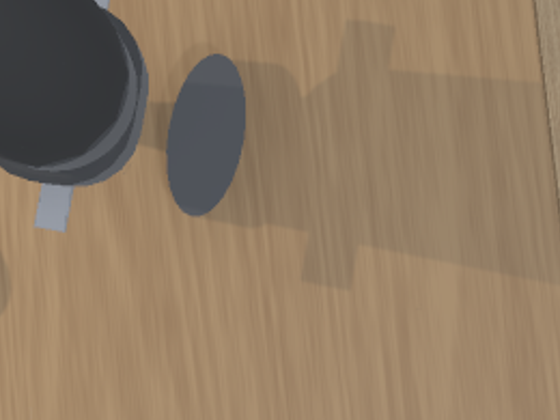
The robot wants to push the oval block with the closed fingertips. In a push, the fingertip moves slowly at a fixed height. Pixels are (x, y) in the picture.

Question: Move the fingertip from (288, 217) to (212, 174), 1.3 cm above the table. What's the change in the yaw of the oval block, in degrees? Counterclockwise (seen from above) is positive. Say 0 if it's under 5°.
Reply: -18

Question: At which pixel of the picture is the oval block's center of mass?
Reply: (206, 135)
